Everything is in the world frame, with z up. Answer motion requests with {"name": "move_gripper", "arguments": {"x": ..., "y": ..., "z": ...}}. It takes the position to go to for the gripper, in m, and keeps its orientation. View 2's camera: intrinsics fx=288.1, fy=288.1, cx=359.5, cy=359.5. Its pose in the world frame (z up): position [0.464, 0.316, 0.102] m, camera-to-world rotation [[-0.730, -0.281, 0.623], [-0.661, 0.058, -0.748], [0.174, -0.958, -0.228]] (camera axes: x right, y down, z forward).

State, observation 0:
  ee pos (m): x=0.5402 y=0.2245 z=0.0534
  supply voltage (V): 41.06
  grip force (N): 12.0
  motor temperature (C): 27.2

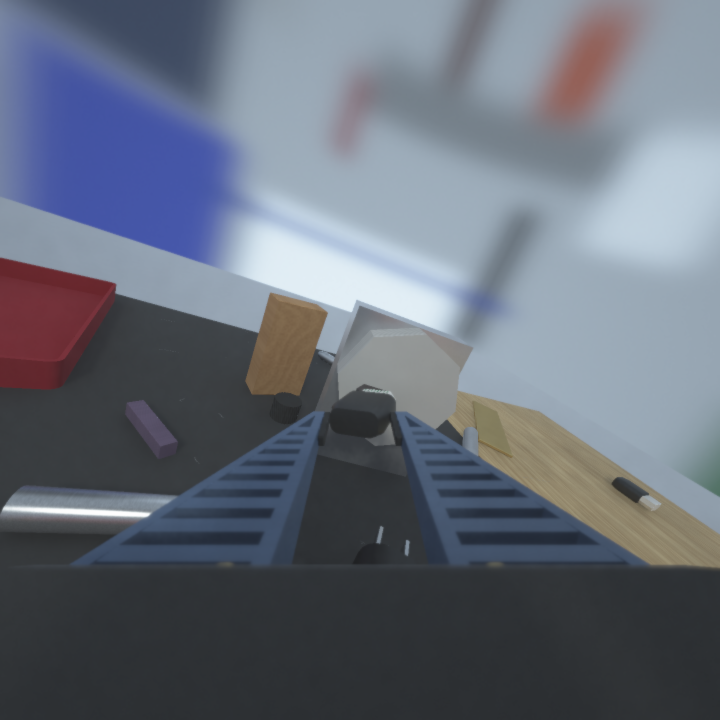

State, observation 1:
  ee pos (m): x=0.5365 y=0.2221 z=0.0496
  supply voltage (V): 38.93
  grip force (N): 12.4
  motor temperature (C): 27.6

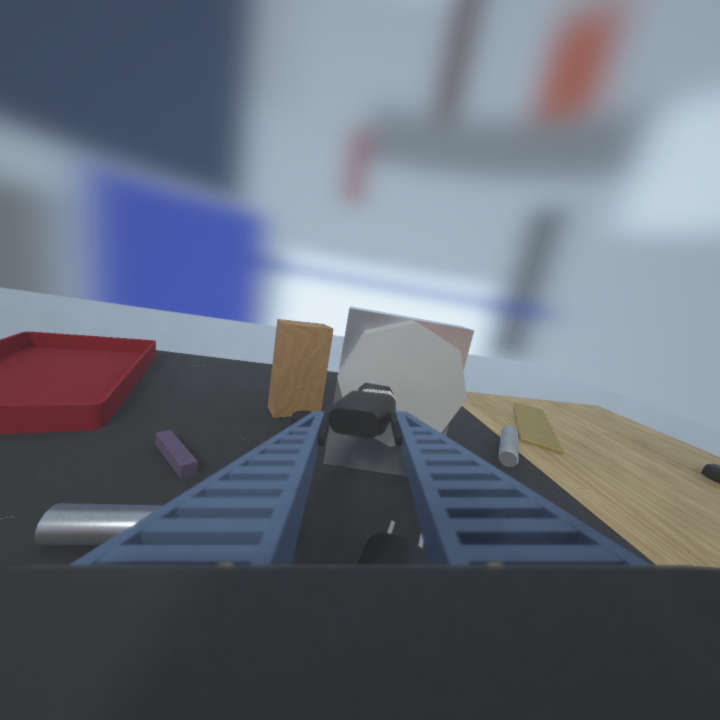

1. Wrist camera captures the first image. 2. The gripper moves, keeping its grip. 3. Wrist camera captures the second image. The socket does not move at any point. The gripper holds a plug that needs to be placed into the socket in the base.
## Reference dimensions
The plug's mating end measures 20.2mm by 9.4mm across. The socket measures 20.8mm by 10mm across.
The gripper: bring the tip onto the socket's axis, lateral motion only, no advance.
{"name": "move_gripper", "arguments": {"x": 0.5365, "y": 0.2221, "z": 0.0486}}

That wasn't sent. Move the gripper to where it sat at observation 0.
{"name": "move_gripper", "arguments": {"x": 0.5402, "y": 0.2245, "z": 0.0534}}
